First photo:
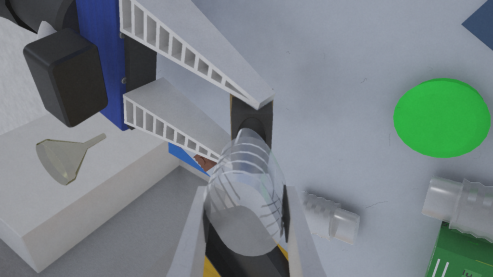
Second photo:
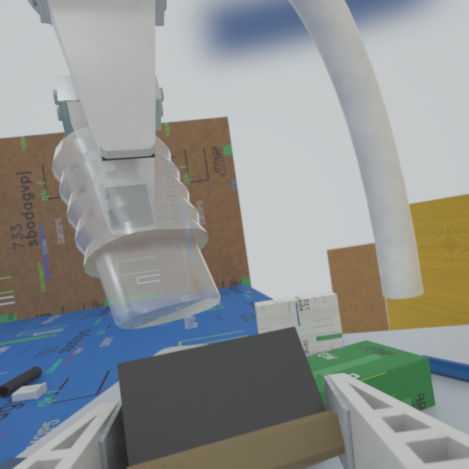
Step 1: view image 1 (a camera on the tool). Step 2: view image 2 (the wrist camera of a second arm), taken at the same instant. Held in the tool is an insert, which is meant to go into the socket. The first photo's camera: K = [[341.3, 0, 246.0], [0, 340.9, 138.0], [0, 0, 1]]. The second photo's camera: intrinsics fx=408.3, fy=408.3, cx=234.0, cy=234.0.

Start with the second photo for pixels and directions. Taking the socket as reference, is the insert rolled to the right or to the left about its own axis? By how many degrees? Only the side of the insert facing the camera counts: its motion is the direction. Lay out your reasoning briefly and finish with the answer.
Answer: Across its tip, its midline runs from [122, 324] to [216, 304]
Matched to the socket, that would run from [116, 334] to [226, 293]
So it's rolled about 27° to the right
=> Right, 27°

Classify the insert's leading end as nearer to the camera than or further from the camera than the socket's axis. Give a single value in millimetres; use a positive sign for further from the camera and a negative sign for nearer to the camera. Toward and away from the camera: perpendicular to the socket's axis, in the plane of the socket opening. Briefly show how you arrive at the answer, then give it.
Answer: The second photo: tip at [174, 313], socket at [206, 360]
The first photo: tip at [257, 154], socket at [251, 145]
Let g be the gap along the axis, d the offset away from the second photo's camera, and s the offset to the right in the second photo
s ≈ -5.0 mm
In the second photo it looks 13.2 mm out along the axis: 0.96 g - 0.28 d - 0.01 s = 13.2
In the first photo it looks 2.6 mm across the axis (right is positive): 0.98 d - 0.18 s = 2.6
Solving: g = 14.2 mm, d = 1.7 mm
=> 1.7

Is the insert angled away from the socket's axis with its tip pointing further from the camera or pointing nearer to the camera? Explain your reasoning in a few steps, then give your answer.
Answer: Tip at [174, 313]
30 mm back along its center line: [135, 215]
If it were straight, that would be at [154, 219]
The difference has a component of 10.0 px nearer to the camera
At about 2.13 px/mm, that's 10.0 / 2.13 = 4.7 mm
Its tail end leans asin(4.7 / 30) = 9° that way, so its tip points further from the camera
=> Further

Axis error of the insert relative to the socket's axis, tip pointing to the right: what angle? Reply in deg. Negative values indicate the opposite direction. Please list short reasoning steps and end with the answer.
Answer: Tip at [174, 313]
30 mm back along its center line: [135, 215]
If it were straight, that would be at [154, 219]
The difference has a component of 16.9 px to the left
At about 3.57 px/mm, that's 16.9 / 3.57 = 4.7 mm
Its tail end leans asin(4.7 / 30) = 9° that way, so its tip points to the right
=> 9

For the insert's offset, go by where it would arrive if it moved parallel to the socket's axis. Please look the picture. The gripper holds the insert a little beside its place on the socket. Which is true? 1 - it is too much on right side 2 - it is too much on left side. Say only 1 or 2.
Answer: 2

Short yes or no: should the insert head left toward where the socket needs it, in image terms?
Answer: No

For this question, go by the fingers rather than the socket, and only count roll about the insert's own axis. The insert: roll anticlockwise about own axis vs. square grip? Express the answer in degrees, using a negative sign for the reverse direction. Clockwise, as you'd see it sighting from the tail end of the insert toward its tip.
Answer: 27
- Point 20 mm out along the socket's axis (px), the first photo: [252, 169]
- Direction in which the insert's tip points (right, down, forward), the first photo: [0.13, -0.40, 0.91]
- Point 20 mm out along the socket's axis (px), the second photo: [188, 285]
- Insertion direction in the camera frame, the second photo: [0.27, 0.81, -0.53]
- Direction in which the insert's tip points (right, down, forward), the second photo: [0.41, 0.84, -0.36]
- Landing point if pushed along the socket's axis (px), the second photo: [185, 368]
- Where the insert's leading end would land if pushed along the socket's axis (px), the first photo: [256, 138]
